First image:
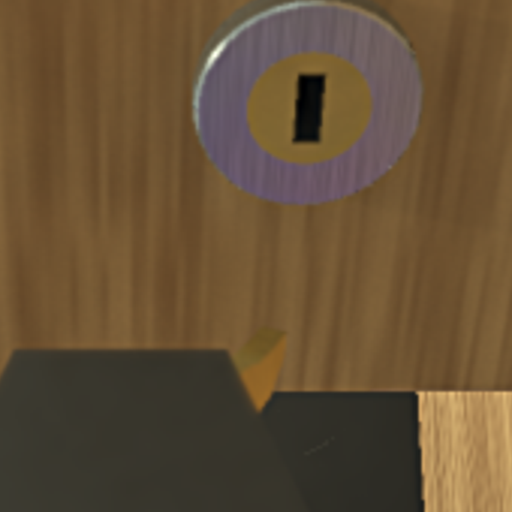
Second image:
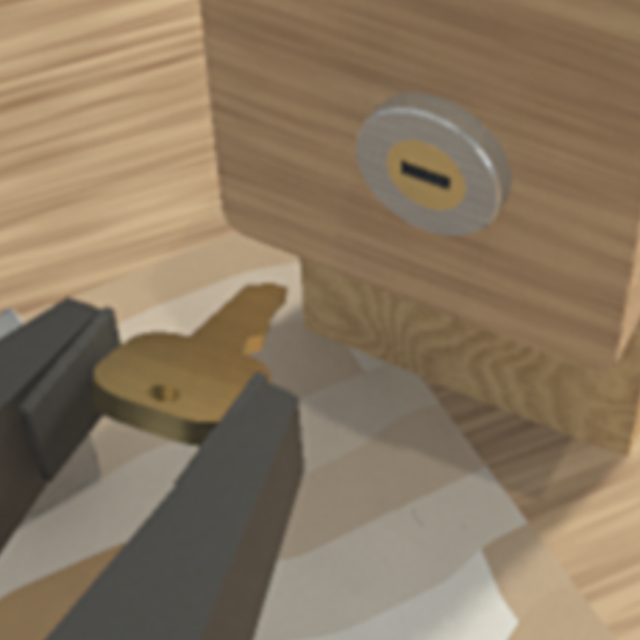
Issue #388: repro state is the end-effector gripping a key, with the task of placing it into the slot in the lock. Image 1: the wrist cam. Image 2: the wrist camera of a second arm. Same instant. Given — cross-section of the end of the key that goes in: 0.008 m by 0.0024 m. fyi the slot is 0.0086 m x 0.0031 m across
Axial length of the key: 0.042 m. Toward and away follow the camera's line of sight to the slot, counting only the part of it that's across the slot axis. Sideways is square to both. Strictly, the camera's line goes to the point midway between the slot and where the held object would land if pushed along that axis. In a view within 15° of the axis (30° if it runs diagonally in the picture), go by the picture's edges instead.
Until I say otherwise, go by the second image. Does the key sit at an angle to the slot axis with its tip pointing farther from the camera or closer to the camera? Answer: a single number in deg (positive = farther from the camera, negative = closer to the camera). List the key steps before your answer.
If it were straight, the key would be seen about 57° from end-on
It's seen about 30° from end-on
Its rear end leans 57 - 30 = 27° closer to the camera, so its tip points farther from the camera
Final answer: 27
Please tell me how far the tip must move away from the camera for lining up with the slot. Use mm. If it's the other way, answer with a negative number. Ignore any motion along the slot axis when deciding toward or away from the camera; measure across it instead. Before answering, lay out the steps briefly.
The second image: tip at (279, 292), slot at (425, 175)
The first image: tip at (273, 340), slot at (309, 109)
Let g be the gap along the axis, d the offset away from the second image's camera, and s the offset to the right in the second image
s ≈ -6.9 mm
In the second image it looks 25.2 mm out along the axis: 0.76 g + 0.65 d + 0.01 s = 25.2
In the first image it looks -7.8 mm across the axis (right is positive): 0.75 d + 0.66 s = -7.8
Solving: g = 37.0 mm, d = -4.3 mm
Final answer: 4.3
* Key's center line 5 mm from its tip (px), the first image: (253, 364)
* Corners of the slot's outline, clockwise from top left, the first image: (297, 74), (326, 74), (319, 143), (292, 143)
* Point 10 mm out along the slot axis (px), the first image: (319, 153)
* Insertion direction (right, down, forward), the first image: [0.00, -0.58, 0.82]
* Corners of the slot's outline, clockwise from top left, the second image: (401, 159), (450, 177), (450, 191), (401, 173)
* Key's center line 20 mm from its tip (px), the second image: (223, 347)
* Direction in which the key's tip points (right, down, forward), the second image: [0.23, -0.29, 0.93]
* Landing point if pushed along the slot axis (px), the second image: (401, 134)
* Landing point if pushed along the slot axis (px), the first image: (244, 143)
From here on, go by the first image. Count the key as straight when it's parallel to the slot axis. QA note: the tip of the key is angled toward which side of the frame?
Right
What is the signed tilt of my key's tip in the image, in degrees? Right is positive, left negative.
23°
